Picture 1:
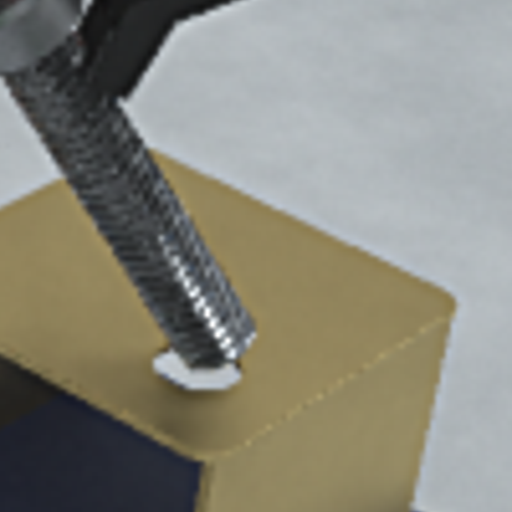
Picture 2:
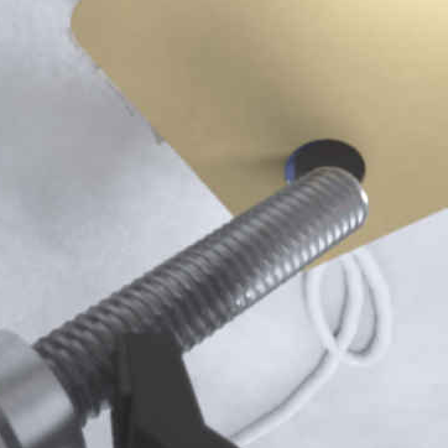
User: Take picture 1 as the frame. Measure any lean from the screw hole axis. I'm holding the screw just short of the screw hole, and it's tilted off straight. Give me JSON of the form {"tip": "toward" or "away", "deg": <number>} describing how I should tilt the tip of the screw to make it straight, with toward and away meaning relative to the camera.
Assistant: {"tip": "toward", "deg": 11.7}
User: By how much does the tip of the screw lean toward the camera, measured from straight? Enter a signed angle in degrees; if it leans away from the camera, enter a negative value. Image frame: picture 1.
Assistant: -11.7°
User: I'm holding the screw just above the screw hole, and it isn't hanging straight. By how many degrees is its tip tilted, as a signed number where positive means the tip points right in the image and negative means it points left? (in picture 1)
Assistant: 32.2°
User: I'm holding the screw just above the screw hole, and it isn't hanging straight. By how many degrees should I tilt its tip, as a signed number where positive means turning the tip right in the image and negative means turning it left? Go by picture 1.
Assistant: -32.2°
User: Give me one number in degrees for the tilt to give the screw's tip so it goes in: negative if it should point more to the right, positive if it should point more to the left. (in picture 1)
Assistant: +32.2°
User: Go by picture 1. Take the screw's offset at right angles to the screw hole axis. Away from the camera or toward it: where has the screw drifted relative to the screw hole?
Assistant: Toward it
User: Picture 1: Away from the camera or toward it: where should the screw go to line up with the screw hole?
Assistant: Away from it
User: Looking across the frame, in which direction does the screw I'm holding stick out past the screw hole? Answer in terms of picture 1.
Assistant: To the right.
